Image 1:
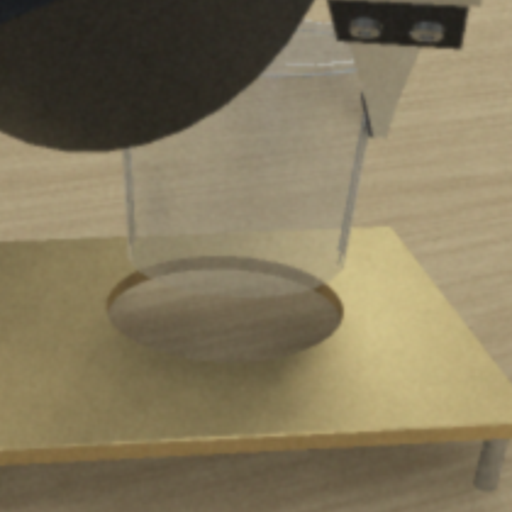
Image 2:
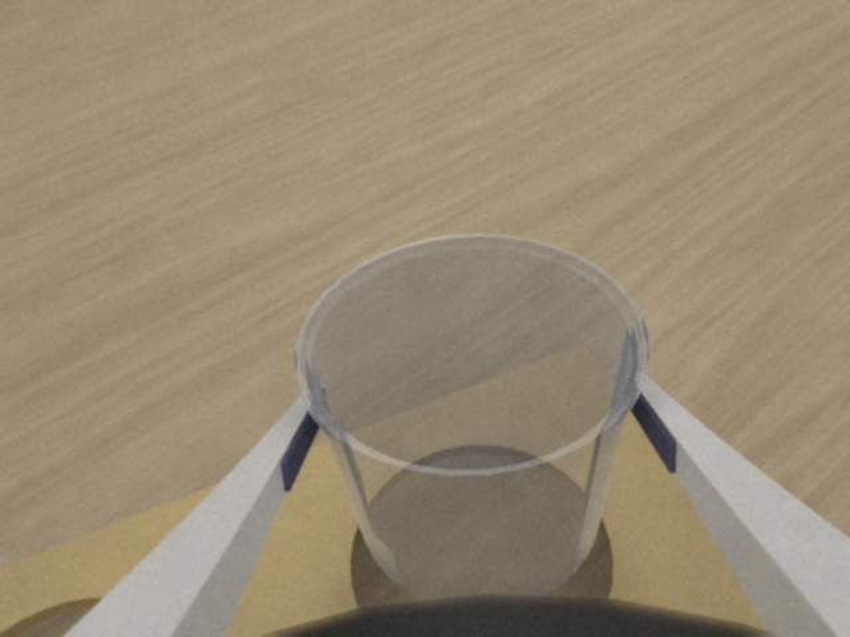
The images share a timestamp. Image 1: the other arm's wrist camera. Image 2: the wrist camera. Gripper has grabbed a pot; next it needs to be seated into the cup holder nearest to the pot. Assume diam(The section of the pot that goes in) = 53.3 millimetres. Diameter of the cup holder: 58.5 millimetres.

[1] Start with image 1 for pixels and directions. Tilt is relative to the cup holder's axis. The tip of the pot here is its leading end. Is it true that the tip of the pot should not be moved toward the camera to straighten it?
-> Yes

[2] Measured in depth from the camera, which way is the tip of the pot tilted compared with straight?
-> Toward the camera

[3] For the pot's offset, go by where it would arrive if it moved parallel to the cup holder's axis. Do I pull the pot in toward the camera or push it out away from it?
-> Pull it in toward the camera, 8 mm.

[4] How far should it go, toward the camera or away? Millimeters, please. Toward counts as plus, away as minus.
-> +8 mm

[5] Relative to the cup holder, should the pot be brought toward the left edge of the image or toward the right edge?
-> It should be brought toward the left edge.

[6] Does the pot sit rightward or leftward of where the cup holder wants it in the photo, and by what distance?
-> Rightward, 2 mm

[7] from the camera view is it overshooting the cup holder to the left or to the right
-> to the right
